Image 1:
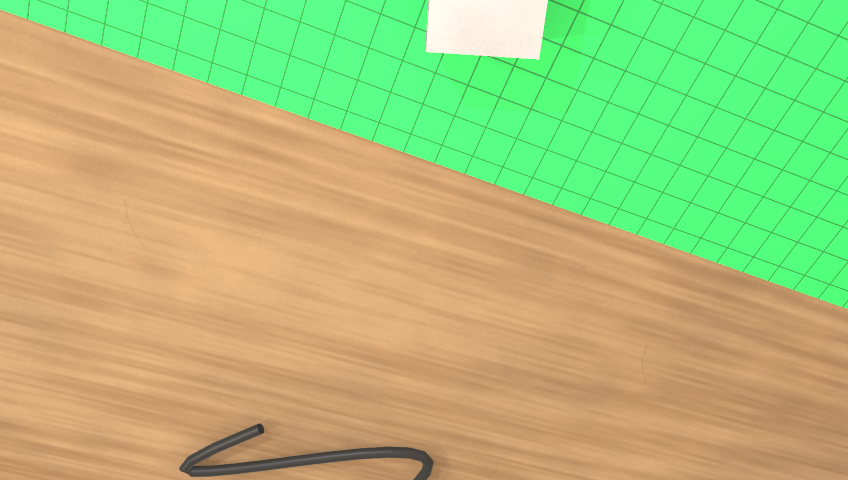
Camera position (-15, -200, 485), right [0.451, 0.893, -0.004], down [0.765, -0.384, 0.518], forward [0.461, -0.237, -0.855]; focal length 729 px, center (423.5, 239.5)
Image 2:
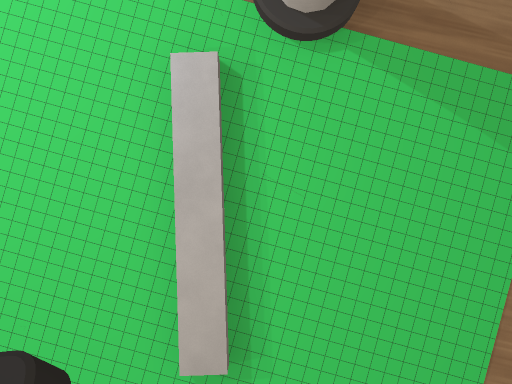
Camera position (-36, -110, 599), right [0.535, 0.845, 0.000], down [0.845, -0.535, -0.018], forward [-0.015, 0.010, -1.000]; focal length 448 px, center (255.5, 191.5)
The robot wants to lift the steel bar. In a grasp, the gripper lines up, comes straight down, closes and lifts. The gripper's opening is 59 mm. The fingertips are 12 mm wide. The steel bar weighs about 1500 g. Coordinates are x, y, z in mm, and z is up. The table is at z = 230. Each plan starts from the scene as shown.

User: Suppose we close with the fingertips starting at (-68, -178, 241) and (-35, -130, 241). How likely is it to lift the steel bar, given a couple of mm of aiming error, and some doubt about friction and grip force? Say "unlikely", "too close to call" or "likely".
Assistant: too close to call

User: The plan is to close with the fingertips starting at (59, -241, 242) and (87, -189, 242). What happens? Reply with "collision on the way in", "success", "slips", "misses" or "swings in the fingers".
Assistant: misses
